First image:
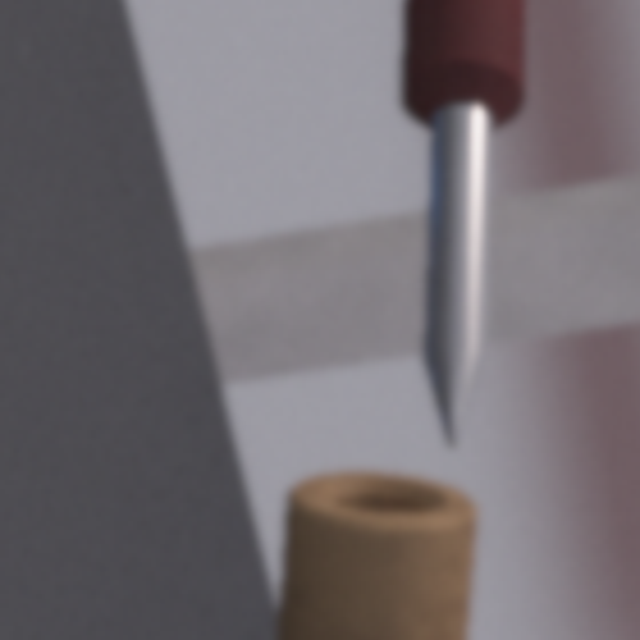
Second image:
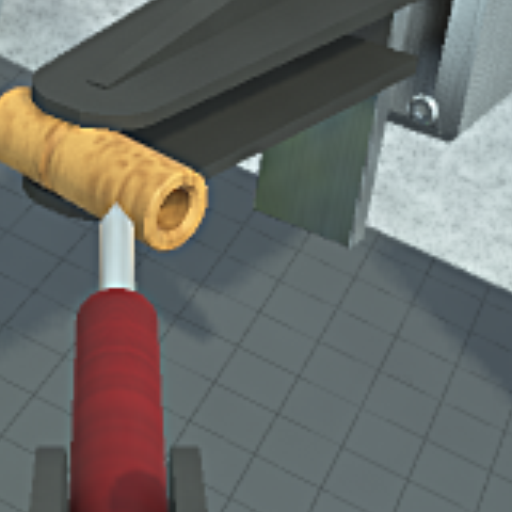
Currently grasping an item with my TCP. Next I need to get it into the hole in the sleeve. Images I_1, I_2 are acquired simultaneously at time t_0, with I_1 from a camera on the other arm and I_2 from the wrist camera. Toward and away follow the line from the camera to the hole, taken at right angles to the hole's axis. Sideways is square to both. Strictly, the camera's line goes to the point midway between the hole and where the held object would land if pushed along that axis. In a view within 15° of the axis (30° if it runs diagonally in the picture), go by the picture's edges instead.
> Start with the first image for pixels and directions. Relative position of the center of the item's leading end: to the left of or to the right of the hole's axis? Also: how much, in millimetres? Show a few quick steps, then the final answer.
Tip at (452, 445), hole at (382, 495)
Gap along the axis ≈ 0.3 mm
Pushed straight in, it lands at (452, 450)
Its miss has a component of 66.0 px to the right
Scale that way ≈ 17.1 px/mm
Offset = 66.0 / 17.1 = 3.9 mm
So: right, 3.9 mm

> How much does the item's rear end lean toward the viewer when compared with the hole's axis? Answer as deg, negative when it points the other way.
-43

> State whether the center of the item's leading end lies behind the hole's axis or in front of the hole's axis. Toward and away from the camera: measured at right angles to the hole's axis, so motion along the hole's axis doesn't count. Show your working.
The first image: tip at (452, 445), hole at (382, 495)
The second image: tip at (116, 205), hole at (178, 212)
Let g be the gap along the axis, d the offset away from the first image's camera, and s the offset to the right in the first image
s ≈ 3.9 mm
In the first image it looks 3.4 mm out along the axis: 0.96 g + 0.27 d = 3.4
In the second image it looks -6.8 mm out along the axis: 0.8 g - 0.51 d - 0.32 s = -6.8
Solving: g = 0.3 mm, d = 11.4 mm
So: behind

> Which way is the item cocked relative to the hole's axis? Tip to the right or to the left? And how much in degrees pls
right, 2 degrees
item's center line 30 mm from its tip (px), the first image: (463, 56)
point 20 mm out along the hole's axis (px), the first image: (408, 142)
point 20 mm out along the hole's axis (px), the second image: (300, 278)
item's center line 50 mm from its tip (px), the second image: (117, 462)
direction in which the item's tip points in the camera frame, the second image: [0.04, -0.41, 0.91]
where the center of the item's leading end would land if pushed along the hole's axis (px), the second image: (114, 204)
